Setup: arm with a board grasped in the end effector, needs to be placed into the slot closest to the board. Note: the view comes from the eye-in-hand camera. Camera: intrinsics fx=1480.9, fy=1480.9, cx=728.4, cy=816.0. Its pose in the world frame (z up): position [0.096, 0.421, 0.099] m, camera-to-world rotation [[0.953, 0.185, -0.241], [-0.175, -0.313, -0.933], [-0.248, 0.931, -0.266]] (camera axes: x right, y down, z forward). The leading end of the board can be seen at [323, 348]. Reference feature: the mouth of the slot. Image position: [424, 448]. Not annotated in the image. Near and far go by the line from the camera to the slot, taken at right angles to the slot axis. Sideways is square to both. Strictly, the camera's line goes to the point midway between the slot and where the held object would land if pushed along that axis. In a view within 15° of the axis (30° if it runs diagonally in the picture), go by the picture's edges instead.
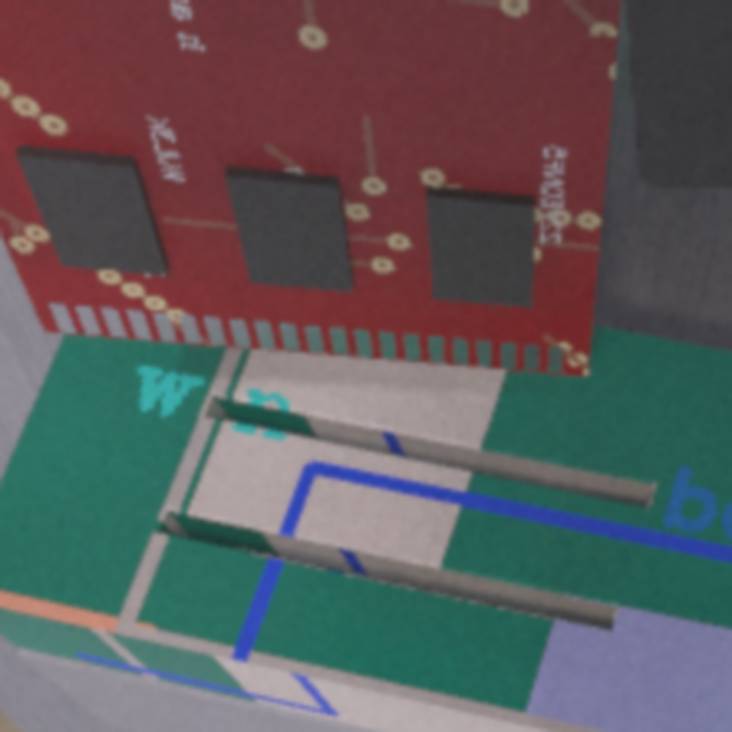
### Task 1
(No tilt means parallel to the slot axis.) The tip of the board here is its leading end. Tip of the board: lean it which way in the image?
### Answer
Right
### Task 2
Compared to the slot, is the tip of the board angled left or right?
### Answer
Left.
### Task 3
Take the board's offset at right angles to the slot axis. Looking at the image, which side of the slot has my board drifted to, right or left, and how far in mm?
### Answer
Left, 4 mm
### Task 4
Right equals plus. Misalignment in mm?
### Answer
-4 mm
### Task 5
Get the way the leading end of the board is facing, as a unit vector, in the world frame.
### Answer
[-0.30, -0.95, 0.09]
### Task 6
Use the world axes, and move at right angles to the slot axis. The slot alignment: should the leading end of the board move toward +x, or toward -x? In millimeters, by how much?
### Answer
+x, 4 mm
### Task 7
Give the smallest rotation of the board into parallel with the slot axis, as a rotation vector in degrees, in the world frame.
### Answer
[5, -1, 10]
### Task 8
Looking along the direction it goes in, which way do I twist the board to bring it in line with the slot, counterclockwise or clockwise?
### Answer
Twist it 15° clockwise.
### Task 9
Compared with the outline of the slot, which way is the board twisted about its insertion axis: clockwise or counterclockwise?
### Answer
It's twisted counterclockwise.
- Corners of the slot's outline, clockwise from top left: [211, 393], [653, 483], [646, 505], [203, 414]
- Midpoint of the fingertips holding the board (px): [280, 52]
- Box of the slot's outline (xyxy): [203, 393, 653, 505]
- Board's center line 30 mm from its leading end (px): [272, 66]
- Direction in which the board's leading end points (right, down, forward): [-0.14, 0.33, 0.93]
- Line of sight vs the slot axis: 34 degrees
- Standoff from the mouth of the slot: 18 mm
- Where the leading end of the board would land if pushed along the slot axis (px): [383, 460]
